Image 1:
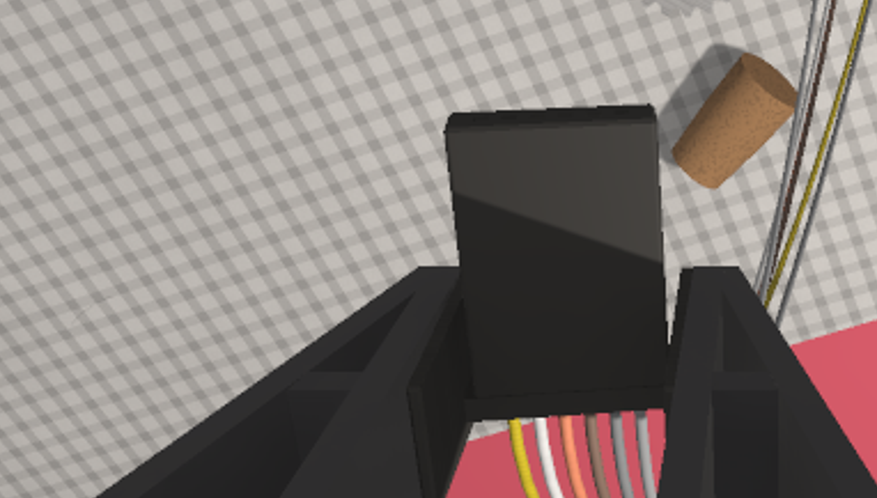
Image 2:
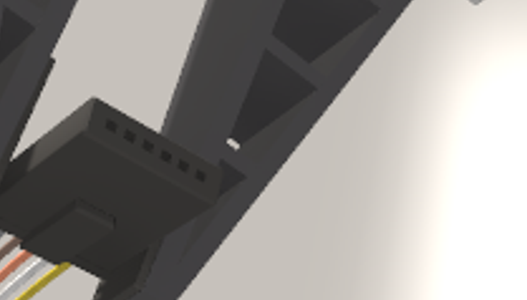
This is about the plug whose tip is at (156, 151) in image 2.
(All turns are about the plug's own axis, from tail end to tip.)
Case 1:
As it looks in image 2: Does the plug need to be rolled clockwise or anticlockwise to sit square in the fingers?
Clockwise
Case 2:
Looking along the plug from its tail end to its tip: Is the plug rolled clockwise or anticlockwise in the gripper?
Clockwise
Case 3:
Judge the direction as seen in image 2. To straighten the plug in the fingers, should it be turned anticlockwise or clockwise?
Clockwise
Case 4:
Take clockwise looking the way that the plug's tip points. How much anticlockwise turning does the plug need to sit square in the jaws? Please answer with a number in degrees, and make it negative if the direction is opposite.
7
